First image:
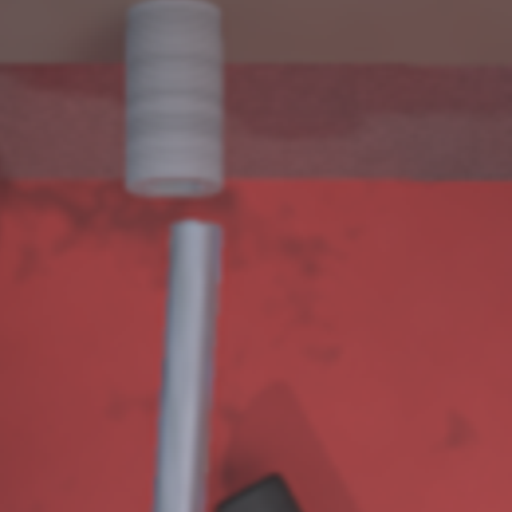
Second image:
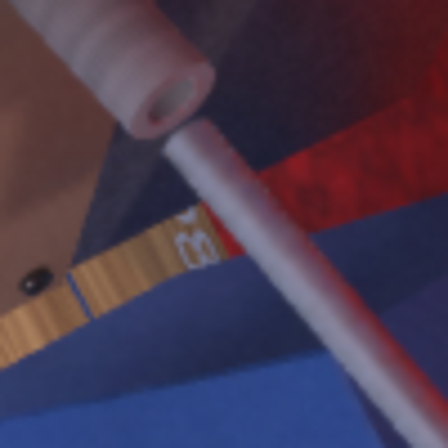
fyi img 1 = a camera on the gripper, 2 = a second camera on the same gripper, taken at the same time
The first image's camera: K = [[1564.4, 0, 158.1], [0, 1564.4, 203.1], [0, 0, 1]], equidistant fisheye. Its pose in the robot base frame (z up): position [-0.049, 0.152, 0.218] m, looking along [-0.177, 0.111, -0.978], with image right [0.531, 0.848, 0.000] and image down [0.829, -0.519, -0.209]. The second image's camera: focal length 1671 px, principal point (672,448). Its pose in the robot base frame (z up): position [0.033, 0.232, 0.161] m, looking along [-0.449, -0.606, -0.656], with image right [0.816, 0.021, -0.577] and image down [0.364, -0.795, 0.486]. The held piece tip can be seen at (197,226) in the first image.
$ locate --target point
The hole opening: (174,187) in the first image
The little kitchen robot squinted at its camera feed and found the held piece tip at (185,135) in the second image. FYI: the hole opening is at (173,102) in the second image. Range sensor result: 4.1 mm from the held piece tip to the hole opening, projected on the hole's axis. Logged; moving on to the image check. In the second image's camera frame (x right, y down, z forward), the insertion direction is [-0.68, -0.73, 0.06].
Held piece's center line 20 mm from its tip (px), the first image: (182,453)
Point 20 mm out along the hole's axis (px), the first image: (175,409)
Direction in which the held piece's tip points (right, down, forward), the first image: [0.07, -0.97, 0.21]
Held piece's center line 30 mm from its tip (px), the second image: (423,416)
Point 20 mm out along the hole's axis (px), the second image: (333,275)
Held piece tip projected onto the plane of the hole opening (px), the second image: (151,99)
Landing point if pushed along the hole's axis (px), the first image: (196,180)
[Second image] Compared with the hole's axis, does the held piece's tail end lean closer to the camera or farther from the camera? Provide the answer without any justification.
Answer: Farther
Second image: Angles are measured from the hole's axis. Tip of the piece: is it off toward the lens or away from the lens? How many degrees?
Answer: Toward the lens, 3°
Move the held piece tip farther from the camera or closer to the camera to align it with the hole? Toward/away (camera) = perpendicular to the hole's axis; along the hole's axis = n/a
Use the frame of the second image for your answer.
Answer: Farther
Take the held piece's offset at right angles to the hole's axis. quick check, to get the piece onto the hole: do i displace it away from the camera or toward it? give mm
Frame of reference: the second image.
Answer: away from the camera, 3.2 mm
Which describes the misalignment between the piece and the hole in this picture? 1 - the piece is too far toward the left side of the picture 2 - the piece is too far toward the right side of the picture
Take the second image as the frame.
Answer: 1
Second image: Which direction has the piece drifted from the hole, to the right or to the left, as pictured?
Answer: It has drifted to the left.
